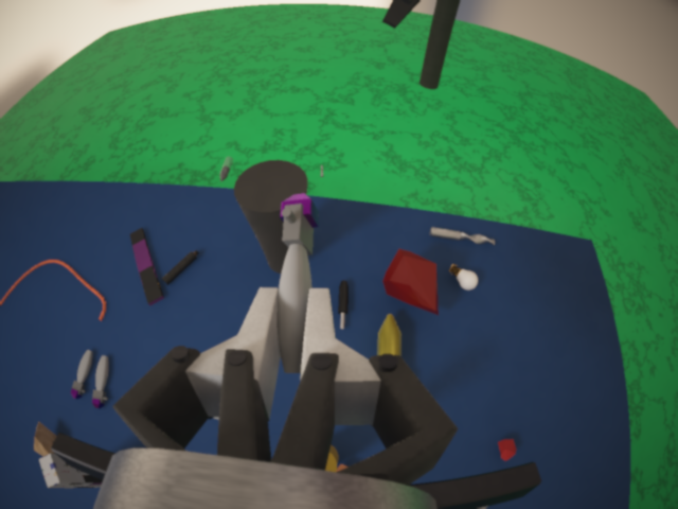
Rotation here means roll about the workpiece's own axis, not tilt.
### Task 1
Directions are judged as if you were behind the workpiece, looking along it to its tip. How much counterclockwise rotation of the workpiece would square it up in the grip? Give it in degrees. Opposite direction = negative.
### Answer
-13

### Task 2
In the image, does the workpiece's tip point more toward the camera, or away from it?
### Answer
Away

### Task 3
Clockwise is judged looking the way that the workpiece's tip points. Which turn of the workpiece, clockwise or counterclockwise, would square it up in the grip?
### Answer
Clockwise

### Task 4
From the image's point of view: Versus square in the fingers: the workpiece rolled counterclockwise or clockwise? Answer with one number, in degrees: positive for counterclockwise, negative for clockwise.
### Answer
13

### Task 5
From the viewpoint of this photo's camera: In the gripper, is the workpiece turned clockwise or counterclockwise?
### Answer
Counterclockwise
